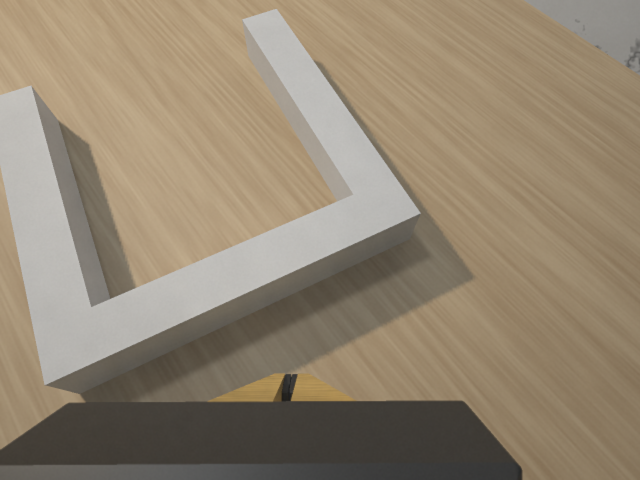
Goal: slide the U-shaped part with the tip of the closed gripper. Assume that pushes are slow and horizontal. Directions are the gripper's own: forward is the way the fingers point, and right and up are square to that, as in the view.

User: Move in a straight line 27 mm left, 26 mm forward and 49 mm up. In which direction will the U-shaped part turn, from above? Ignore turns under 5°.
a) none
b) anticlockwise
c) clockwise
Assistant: a
